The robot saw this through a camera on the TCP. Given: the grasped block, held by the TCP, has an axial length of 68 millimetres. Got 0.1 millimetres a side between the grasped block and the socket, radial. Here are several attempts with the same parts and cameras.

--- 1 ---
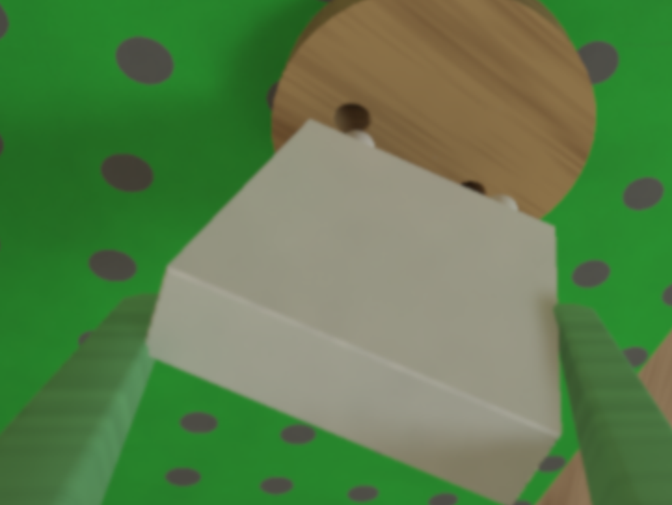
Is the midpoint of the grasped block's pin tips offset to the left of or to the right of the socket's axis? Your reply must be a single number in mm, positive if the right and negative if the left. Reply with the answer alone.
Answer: 4.0
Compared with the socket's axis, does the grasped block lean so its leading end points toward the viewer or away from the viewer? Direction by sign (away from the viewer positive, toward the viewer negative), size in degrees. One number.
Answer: 10
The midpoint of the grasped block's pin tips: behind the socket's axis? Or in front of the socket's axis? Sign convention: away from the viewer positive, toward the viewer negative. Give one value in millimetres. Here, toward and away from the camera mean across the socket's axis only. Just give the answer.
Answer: 1.2
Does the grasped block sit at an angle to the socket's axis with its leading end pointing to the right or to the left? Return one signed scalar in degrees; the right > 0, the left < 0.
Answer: 12
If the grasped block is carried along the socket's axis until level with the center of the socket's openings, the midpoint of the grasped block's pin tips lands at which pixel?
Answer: (429, 161)

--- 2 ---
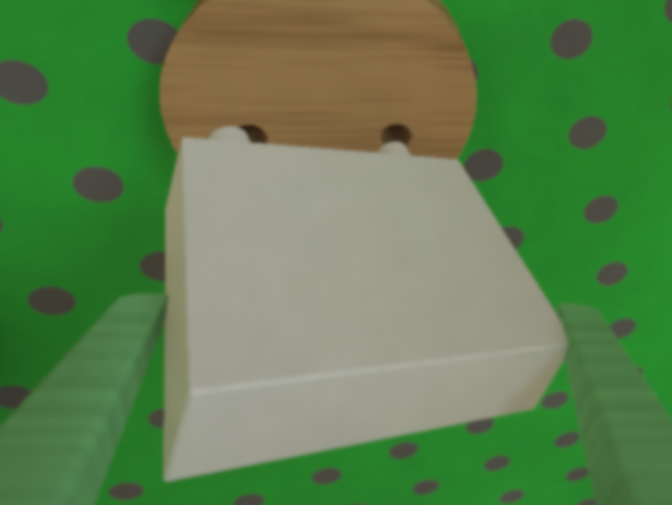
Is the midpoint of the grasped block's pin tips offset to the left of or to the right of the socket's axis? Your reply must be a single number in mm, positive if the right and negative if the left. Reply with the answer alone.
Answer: -2.1
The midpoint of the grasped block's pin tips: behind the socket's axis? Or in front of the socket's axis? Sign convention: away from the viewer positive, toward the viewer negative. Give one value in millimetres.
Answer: -11.5
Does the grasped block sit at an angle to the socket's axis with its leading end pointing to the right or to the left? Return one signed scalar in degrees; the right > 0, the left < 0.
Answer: -13
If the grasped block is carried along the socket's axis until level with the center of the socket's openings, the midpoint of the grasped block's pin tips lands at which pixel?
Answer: (319, 103)

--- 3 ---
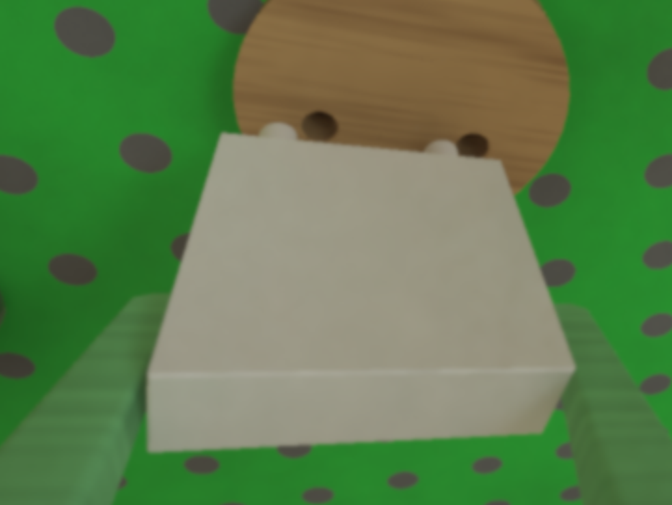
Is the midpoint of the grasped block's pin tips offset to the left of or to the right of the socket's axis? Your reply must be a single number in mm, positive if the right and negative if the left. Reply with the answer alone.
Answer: -8.8
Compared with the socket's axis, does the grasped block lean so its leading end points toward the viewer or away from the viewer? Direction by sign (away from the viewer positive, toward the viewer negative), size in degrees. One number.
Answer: -1
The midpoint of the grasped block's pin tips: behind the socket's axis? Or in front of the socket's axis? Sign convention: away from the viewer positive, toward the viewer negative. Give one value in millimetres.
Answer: -1.1
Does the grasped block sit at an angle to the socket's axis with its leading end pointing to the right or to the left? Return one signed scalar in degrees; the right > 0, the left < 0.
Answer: -5
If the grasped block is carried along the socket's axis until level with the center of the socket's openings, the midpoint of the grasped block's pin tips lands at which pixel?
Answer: (363, 132)

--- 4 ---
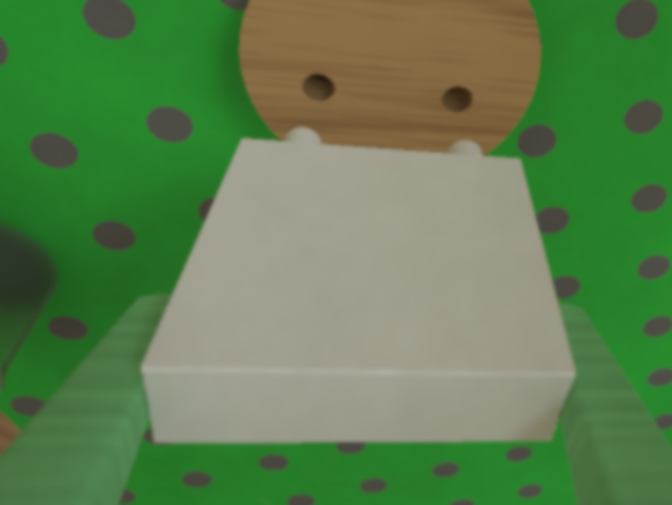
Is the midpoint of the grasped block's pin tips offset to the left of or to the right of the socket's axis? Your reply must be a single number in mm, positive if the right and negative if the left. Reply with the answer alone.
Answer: -0.1
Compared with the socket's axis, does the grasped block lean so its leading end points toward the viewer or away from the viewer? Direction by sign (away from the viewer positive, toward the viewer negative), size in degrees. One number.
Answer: 0
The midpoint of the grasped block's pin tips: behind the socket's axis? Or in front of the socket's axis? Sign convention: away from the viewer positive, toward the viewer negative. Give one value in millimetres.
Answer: 0.0
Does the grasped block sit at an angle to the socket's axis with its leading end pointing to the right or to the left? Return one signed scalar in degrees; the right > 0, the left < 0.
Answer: 0
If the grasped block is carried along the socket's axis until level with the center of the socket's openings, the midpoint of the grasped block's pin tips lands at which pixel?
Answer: (388, 94)

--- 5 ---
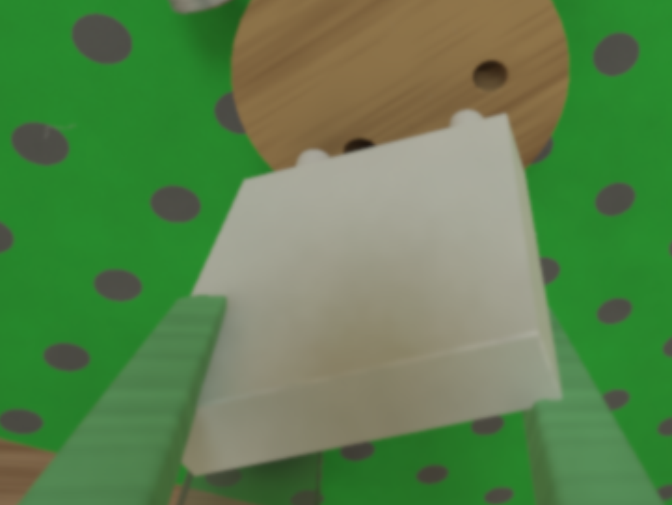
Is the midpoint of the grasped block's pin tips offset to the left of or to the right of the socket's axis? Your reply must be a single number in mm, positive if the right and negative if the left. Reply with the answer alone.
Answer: -8.9
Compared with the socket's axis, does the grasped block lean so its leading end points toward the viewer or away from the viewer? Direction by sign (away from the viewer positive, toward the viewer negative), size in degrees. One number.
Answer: -3
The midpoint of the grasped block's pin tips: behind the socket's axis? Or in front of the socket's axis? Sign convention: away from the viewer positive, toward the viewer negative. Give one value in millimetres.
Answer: 3.5
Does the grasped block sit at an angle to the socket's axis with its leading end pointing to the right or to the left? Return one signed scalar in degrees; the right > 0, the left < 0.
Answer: 5
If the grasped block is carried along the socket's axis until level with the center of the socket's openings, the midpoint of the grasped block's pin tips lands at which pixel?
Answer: (390, 129)

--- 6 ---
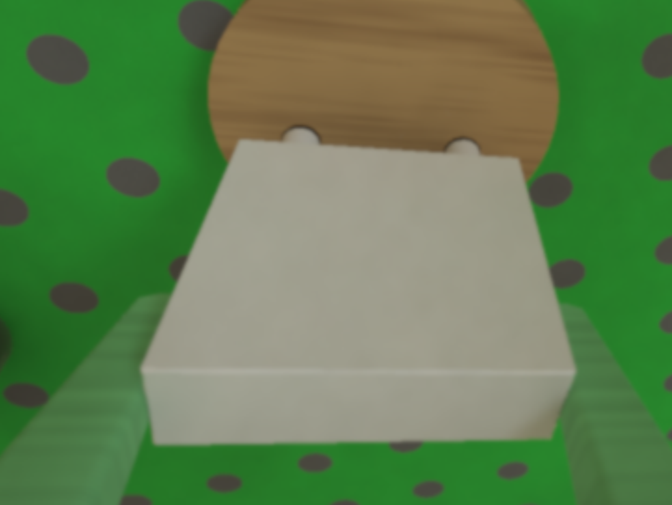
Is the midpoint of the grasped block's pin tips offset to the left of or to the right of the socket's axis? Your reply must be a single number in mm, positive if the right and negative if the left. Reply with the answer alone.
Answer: 0.0
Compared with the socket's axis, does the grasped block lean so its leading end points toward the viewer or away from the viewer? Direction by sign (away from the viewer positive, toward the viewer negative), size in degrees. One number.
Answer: 0
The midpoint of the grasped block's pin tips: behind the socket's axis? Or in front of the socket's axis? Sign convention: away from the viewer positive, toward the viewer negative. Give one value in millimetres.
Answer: 0.0
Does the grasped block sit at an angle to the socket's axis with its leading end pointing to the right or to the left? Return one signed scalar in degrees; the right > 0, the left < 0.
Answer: 0
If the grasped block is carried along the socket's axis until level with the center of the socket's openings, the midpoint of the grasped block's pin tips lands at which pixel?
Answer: (383, 147)

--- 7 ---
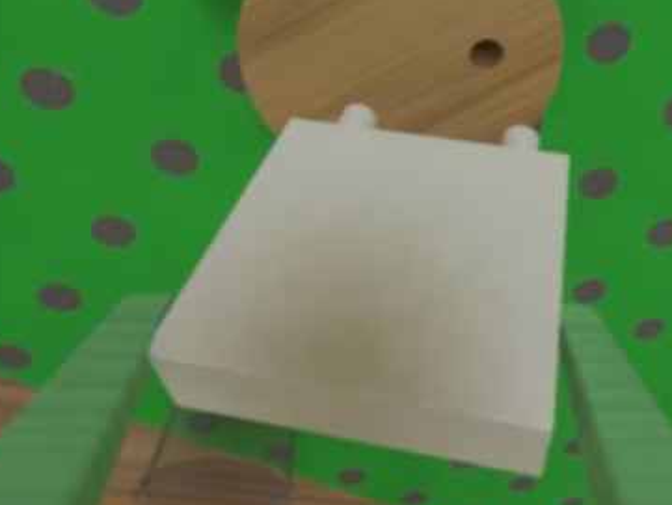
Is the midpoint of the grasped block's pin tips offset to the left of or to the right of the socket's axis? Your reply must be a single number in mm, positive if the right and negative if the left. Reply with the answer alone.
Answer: 4.3
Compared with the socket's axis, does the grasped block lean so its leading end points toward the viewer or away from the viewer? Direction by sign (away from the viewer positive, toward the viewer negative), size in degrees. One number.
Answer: -8
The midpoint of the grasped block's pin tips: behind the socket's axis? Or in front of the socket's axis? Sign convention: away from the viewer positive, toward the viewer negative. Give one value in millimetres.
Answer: 1.1
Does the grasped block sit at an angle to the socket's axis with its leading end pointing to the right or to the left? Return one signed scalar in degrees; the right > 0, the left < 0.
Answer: 15
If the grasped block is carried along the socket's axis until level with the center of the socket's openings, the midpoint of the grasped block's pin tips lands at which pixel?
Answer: (436, 90)

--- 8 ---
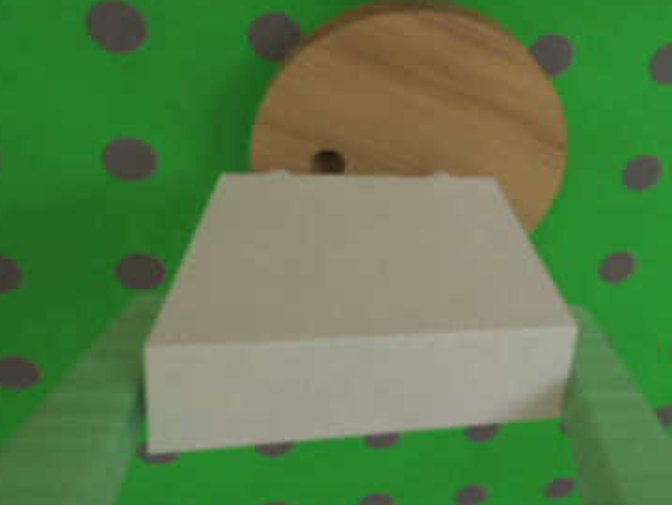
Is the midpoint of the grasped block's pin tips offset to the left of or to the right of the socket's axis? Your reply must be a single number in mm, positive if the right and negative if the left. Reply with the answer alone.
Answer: -9.5
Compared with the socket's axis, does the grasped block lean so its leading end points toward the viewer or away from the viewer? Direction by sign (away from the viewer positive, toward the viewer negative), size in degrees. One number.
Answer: 6
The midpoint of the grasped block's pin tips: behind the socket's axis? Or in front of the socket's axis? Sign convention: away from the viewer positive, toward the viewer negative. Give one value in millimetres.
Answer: -5.4
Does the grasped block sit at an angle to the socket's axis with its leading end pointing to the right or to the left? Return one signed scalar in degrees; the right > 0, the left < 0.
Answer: -3
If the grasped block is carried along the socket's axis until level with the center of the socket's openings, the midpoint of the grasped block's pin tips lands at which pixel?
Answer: (361, 174)
